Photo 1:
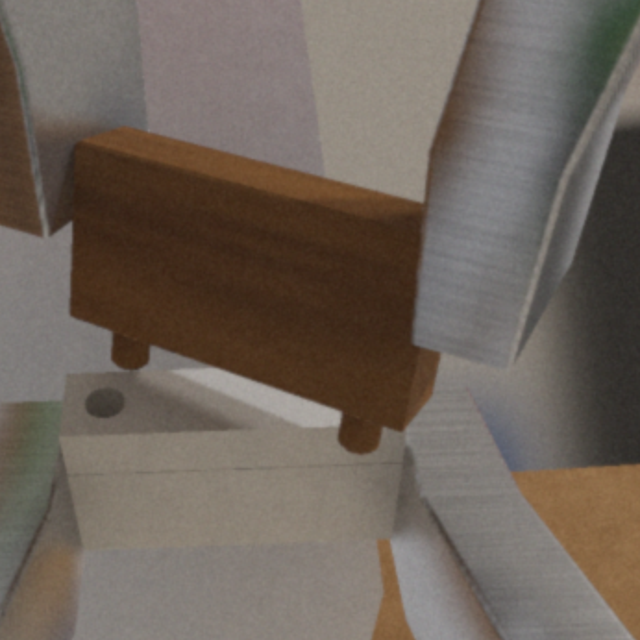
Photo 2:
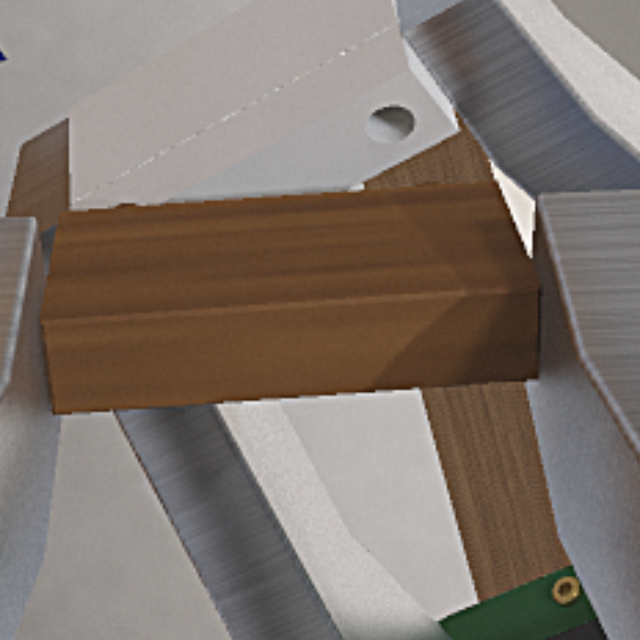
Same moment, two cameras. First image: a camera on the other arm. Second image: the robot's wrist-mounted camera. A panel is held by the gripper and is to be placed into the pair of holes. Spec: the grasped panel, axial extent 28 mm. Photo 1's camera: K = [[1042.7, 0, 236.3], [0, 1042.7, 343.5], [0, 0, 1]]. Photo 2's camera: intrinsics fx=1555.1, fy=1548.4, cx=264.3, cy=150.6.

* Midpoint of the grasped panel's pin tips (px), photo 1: (238, 402)
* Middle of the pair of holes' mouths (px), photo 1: (232, 398)
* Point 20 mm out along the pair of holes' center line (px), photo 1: (227, 274)
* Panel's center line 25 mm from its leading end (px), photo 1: (262, 206)
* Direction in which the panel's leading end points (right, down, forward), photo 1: [-0.10, 0.89, 0.45]
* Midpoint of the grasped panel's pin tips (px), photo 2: (278, 210)
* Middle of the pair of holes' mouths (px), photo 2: (260, 193)
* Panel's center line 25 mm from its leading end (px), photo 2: (291, 332)
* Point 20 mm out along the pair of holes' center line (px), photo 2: (280, 339)
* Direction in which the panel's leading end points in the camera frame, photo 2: [-0.04, -0.40, 0.91]
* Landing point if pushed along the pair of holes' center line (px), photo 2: (276, 201)
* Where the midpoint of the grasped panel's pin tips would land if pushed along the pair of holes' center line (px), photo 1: (238, 410)

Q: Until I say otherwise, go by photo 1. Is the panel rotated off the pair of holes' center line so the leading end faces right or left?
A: Left

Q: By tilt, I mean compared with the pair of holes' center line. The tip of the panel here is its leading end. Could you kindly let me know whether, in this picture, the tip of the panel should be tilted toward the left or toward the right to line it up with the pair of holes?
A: The tip should be tilted toward the right.

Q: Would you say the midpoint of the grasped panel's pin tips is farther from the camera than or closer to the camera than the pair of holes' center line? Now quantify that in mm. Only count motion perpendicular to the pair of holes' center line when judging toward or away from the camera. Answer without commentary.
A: Closer, 2.0 mm

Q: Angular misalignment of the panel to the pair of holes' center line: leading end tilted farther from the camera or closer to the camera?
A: Closer

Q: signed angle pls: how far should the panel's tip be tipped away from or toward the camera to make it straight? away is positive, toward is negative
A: +18°

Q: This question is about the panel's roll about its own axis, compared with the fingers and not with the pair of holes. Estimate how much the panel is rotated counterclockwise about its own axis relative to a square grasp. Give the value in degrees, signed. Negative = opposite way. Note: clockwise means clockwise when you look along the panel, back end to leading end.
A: 1

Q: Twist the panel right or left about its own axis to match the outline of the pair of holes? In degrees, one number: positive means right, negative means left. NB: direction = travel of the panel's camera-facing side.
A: 31

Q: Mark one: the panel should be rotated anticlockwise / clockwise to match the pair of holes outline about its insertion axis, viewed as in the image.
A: anticlockwise

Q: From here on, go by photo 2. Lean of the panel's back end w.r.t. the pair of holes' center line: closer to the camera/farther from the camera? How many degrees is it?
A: Closer, 19°

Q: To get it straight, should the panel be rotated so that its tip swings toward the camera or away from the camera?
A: Toward the camera
